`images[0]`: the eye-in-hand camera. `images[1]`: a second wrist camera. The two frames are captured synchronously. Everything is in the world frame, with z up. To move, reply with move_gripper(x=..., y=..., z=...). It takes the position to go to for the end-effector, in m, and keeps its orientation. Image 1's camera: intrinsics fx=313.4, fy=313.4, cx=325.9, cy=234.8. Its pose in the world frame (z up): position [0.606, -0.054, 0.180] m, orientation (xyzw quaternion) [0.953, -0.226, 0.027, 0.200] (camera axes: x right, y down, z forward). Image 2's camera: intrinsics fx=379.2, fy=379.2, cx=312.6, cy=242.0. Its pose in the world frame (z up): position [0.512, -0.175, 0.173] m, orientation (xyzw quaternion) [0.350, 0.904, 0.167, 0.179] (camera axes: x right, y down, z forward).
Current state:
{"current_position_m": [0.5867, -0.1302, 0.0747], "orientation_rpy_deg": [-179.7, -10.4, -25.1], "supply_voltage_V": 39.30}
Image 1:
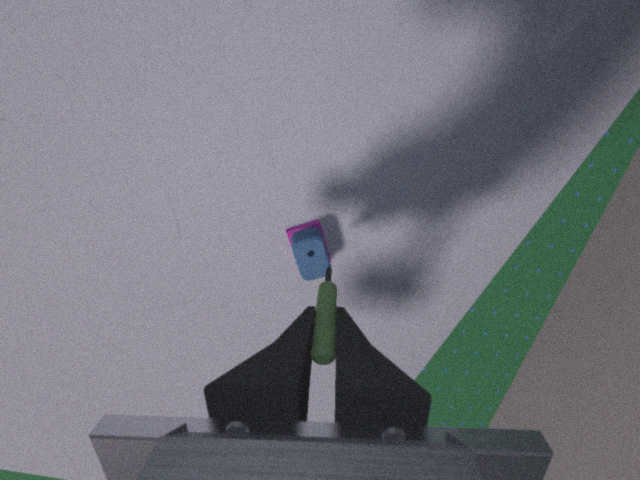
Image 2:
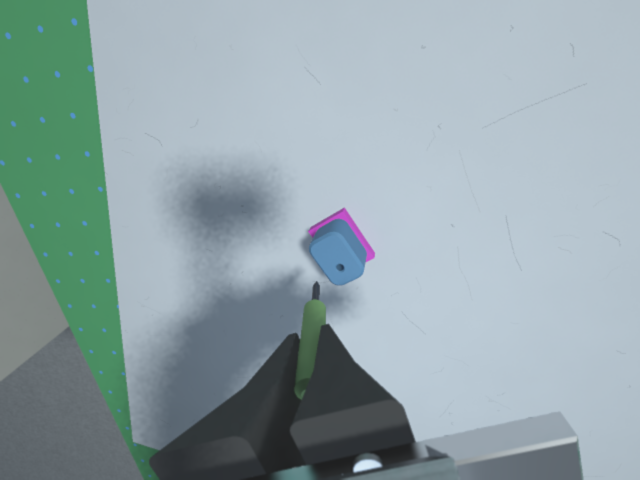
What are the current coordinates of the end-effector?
[0.5867, -0.1302, 0.0747]
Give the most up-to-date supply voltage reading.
39.30 V
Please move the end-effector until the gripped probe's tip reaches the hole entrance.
move_gripper(x=0.5801, y=-0.1249, z=0.0627)
